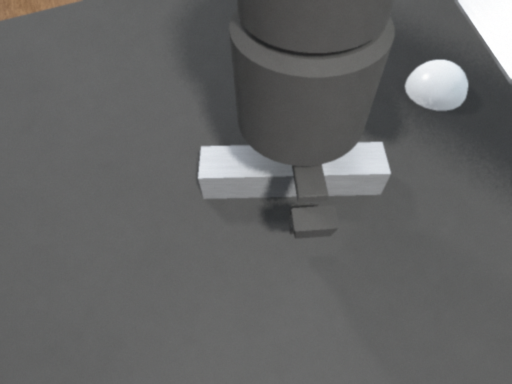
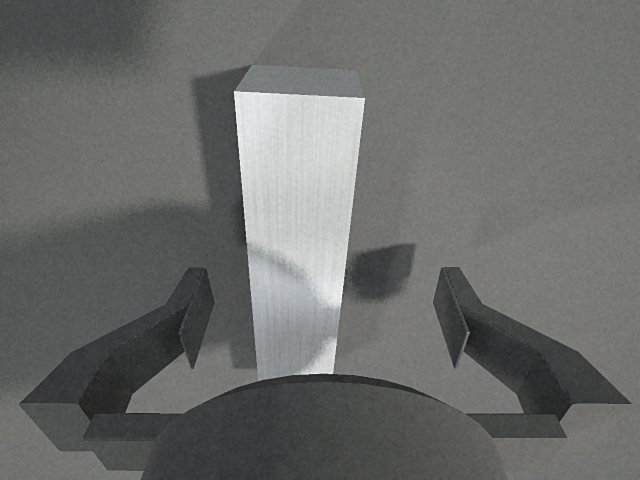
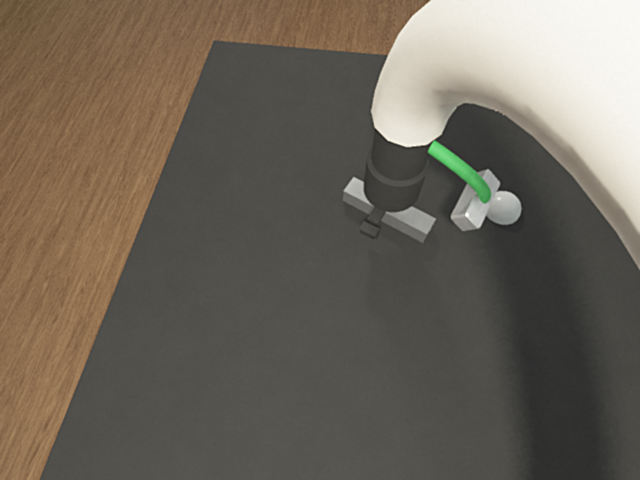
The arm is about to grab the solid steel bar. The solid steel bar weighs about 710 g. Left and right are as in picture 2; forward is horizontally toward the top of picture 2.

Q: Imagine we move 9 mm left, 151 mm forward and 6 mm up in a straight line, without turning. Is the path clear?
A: Yes
